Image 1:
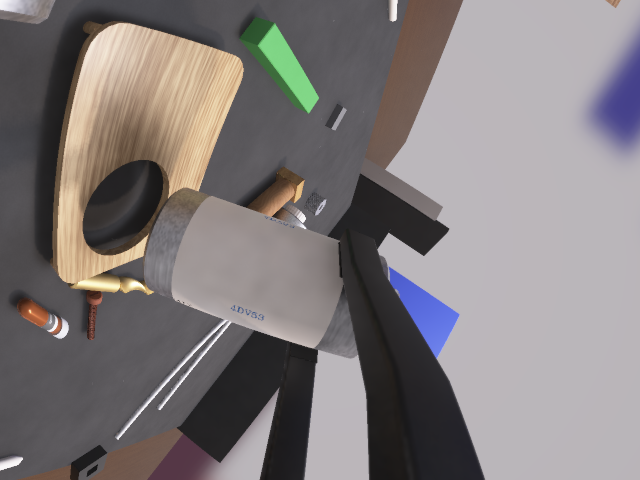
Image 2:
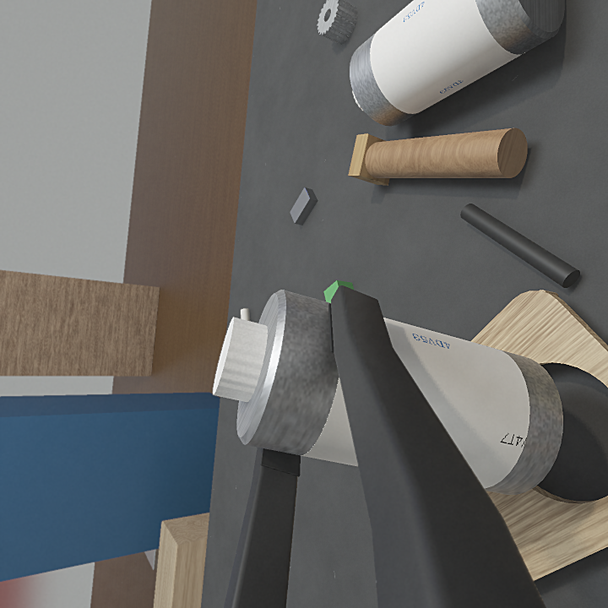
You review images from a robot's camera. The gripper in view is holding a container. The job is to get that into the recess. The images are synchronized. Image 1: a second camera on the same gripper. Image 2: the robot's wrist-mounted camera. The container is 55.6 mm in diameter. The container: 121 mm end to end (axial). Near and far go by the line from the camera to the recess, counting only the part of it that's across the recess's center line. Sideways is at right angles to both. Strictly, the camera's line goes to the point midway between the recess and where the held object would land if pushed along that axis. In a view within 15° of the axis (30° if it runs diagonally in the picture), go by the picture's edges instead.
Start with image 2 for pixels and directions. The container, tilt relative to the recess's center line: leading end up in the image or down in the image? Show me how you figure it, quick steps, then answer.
Leading end at [511, 422]
50 mm back along its center line: [402, 397]
If it were straight, that would be at [428, 431]
The difference has a component of 38.1 px up in the image
At about 2.82 px/mm, that's 38.1 / 2.82 = 13.5 mm
Its back end leans asin(13.5 / 50) = 16° that way, so its leading end points down in the image
Final answer: down
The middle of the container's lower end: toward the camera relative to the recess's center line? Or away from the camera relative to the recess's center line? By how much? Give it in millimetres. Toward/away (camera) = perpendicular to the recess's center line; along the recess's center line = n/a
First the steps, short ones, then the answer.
Image 2: leading end at [511, 422], recess at [554, 430]
Image 1: leading end at [167, 238], recess at [128, 210]
Let g be the gap along the axis, d the offset away from image 2's camera, and s the offset downward in image 2
s ≈ -5.0 mm
In image 2 it looks 14.9 mm out along the axis: 0.47 g + 0.88 d + 0.02 s = 14.9
In image 1 it looks 24.9 mm out along the axis: 0.76 g - 0.19 d - 0.62 s = 24.9
Solving: g = 29.1 mm, d = 1.5 mm
Final answer: 1.5 mm away
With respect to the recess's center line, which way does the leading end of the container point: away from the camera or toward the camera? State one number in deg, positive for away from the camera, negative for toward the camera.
-15
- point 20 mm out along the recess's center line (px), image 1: [149, 229]
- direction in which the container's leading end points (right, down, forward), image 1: [-0.94, -0.33, -0.11]
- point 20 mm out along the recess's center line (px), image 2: [529, 433]
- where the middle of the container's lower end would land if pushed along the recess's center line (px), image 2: [548, 419]
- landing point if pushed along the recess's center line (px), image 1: [135, 209]
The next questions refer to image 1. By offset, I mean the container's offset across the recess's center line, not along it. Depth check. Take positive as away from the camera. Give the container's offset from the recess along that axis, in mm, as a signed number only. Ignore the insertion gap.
+4.3
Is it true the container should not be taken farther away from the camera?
Yes
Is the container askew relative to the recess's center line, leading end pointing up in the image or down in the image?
down
